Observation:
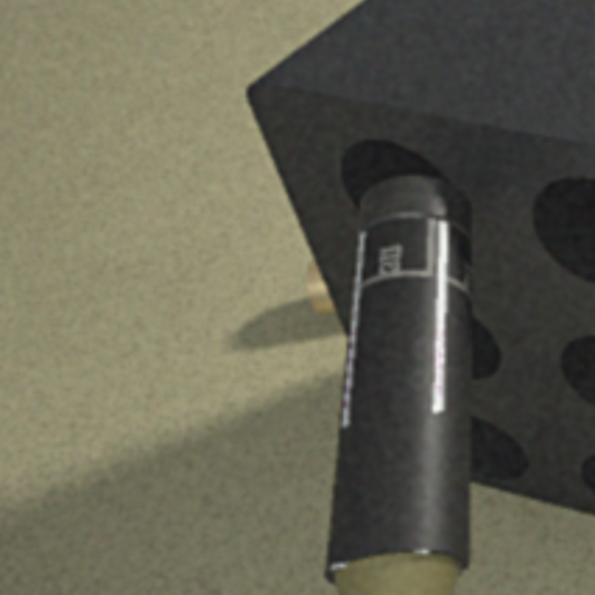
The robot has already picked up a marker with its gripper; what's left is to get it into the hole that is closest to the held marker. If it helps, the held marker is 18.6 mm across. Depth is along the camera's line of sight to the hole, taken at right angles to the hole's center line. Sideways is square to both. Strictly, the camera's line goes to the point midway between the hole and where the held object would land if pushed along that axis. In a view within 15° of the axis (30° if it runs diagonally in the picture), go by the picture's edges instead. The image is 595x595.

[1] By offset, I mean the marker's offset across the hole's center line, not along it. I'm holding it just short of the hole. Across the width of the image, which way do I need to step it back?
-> To the left.

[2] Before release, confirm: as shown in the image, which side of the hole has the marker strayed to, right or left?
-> Right

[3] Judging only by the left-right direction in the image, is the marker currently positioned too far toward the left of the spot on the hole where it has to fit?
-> No

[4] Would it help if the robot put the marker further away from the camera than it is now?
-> Yes

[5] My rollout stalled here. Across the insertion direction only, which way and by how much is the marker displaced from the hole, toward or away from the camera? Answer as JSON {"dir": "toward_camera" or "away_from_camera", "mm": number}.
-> {"dir": "toward_camera", "mm": 10.4}

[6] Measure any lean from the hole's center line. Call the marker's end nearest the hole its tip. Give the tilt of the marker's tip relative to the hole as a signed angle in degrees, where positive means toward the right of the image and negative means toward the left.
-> -28°

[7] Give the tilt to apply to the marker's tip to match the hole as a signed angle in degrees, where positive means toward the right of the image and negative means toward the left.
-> +28°
